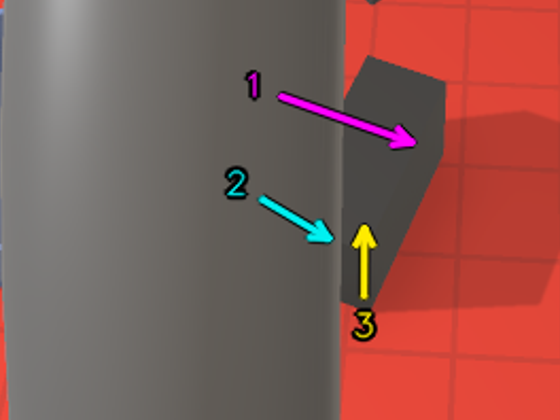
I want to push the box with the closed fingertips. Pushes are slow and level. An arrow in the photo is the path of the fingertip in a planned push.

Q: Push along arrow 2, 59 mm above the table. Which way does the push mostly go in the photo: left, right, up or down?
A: right

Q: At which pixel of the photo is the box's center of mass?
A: (368, 184)

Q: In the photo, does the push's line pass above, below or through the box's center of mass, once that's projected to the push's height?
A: Below it

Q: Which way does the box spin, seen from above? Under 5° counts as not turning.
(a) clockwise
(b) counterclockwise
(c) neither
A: b
